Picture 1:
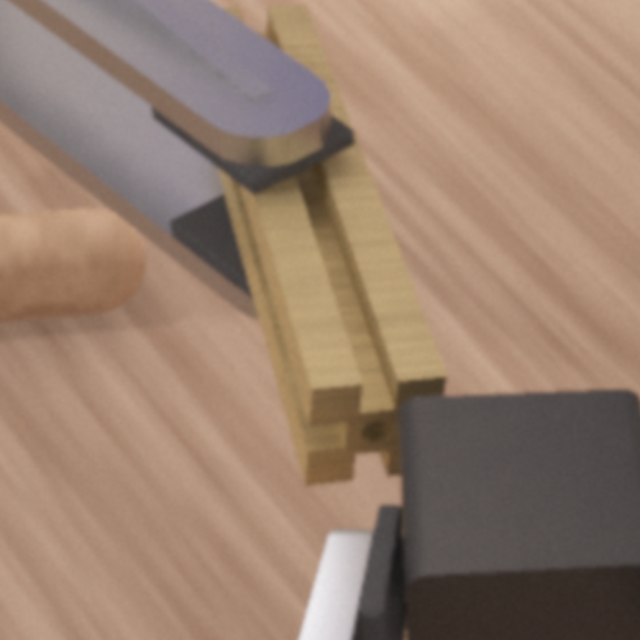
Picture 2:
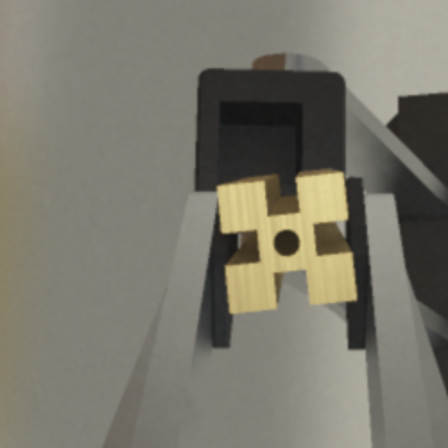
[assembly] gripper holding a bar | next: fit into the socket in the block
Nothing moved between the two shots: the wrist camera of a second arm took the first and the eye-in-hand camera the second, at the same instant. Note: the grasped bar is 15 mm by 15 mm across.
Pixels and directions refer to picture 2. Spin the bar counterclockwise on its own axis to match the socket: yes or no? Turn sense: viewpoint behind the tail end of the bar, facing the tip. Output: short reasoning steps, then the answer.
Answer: Across its tip, its midline runs from [252, 218] to [333, 209]
Matched to the socket, that would run from [252, 213] to [334, 214]
So it's rolled about 7° counterclockwise
So: No
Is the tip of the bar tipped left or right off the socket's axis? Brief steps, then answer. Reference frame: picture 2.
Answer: Tip at [293, 213]
50 mm back along its center line: [289, 229]
If it were straight, that would be at [315, 158]
The difference has a component of 25.1 px left
At about 6.97 px/mm, that's 25.1 / 6.97 = 3.6 mm
Its tail end leans asin(3.6 / 50) = 4° that way, so its tip points right
So: Right
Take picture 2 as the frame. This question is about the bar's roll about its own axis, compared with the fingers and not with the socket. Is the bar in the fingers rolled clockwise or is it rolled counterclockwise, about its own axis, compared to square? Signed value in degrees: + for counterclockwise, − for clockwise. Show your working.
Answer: Across its tip, its midline runs from [252, 218] to [333, 209]
Square in the fingers, that would run from [252, 213] to [334, 214]
So it's rolled about 7° counterclockwise
So: 7
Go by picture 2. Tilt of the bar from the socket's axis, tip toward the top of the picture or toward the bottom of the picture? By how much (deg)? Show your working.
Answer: Tip at [293, 213]
50 mm back along its center line: [289, 229]
If it were straight, that would be at [315, 158]
The difference has a component of 69.4 px toward the bottom of the picture
At about 6.93 px/mm, that's 69.4 / 6.93 = 10.0 mm
Its tail end leans asin(10.0 / 50) = 12° that way, so its tip points toward the top of the picture
So: 12° up
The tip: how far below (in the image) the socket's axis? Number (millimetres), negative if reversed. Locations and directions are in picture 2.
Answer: 14.1
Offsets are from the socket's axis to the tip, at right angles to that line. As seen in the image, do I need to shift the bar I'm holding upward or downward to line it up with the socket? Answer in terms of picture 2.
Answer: upward
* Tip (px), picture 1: [375, 431]
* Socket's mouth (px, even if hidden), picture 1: [502, 484]
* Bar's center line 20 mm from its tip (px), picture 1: [337, 316]
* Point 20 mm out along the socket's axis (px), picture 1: [490, 355]
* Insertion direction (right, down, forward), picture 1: [0.09, 0.74, -0.66]
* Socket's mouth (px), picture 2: [260, 142]
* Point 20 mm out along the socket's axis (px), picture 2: [265, 117]
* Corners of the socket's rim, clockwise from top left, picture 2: [219, 100], [302, 102], [302, 184], [217, 183]
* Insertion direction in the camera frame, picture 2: [-0.08, 0.28, 0.96]
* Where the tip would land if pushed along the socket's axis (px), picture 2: [292, 216]
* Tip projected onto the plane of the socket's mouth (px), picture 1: [376, 455]
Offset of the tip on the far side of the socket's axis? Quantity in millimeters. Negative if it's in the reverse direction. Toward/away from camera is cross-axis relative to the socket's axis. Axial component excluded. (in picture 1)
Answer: -6.6
